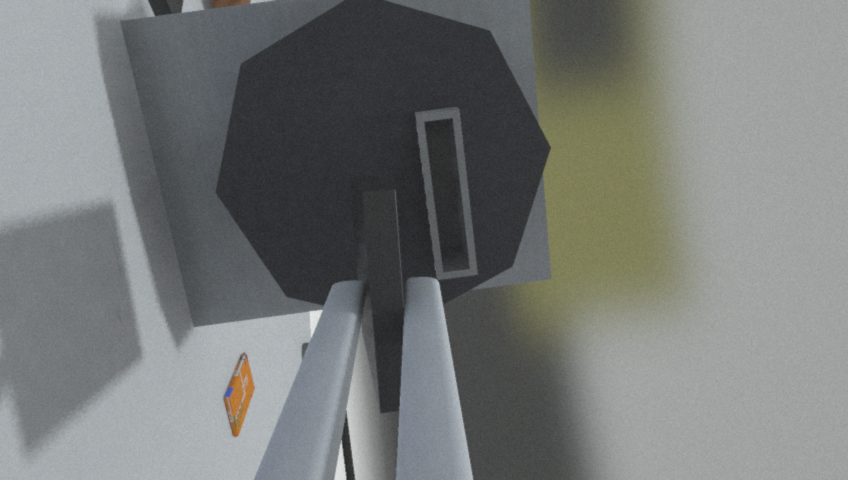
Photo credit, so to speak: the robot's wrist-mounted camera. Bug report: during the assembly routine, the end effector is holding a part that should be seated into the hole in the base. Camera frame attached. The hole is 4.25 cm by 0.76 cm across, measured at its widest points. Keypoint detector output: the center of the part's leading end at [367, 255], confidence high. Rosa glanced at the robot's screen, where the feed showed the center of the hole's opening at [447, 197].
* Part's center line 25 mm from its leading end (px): [374, 272]

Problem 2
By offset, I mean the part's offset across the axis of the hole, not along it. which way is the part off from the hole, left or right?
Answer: left

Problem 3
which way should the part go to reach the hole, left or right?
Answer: right
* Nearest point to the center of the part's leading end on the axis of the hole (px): [451, 209]
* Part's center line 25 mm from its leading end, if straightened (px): [363, 288]
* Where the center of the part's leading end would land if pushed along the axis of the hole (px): [368, 240]
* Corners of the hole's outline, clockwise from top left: [424, 121], [452, 117], [470, 268], [443, 272]

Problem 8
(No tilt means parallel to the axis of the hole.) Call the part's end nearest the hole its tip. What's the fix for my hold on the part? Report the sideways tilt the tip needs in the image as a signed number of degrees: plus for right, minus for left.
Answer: 6°

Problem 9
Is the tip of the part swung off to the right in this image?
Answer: No.

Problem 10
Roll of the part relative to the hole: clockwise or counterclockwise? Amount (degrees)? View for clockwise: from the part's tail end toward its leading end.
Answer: 4° clockwise

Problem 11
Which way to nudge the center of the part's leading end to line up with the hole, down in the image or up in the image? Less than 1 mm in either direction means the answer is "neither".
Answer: Up
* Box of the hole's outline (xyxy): [424, 117, 470, 272]

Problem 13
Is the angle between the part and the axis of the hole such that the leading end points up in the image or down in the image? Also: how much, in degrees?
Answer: 9° down
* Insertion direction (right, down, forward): [-0.04, -0.28, 0.96]
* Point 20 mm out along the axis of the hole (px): [453, 216]
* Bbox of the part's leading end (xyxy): [349, 175, 384, 332]

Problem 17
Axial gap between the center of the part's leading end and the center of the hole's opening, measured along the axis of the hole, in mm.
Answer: Hard to tell when looking along the axis: probably 4 to 25 mm. A side view would settle it.
